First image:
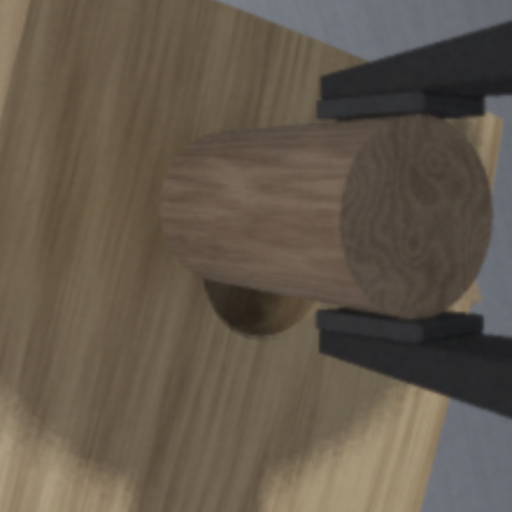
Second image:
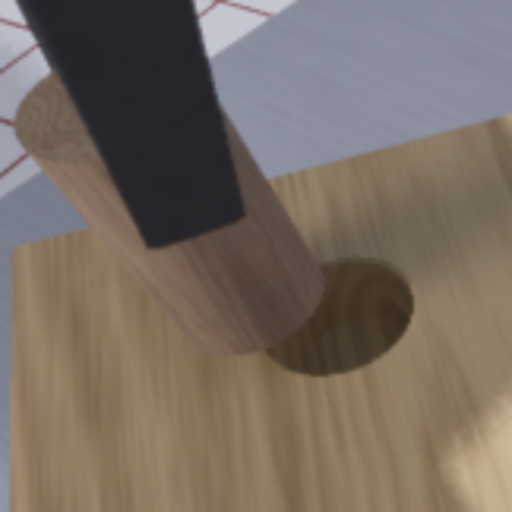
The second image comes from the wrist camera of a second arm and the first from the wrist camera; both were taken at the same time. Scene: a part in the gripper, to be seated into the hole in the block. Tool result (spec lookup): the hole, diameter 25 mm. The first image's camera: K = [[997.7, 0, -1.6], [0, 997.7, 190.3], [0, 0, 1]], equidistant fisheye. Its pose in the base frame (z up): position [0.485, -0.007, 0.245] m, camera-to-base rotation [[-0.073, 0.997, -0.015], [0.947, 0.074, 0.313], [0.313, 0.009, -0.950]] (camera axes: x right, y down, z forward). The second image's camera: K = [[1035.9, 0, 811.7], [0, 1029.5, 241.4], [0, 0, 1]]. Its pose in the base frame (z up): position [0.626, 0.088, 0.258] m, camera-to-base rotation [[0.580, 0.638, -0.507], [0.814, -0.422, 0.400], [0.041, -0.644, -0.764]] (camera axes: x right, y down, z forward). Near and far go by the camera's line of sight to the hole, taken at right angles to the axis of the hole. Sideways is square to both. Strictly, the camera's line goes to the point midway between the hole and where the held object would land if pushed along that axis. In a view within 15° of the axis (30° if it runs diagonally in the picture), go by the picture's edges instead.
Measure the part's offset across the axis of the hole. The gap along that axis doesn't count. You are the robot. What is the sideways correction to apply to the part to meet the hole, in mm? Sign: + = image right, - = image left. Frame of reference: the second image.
+10.9 mm
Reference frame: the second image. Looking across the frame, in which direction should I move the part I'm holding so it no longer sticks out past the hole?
To the right.
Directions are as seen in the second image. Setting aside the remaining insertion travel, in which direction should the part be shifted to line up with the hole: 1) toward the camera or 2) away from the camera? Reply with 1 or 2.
1
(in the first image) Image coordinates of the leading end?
[227, 206]
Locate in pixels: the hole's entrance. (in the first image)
[270, 262]
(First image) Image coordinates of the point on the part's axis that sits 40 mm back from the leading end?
[380, 215]
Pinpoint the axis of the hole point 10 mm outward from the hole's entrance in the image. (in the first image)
[304, 267]
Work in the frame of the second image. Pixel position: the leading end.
[252, 298]
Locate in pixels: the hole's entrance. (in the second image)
[340, 313]
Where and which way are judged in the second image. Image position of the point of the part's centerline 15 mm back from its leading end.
[214, 245]
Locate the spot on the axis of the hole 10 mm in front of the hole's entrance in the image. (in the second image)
[322, 279]
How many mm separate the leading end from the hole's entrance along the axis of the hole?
3.4 mm
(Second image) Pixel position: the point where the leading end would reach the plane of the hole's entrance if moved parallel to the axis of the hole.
[259, 309]
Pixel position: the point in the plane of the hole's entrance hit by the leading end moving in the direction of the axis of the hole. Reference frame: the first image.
[216, 206]
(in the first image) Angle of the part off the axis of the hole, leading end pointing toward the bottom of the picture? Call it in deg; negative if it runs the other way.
0
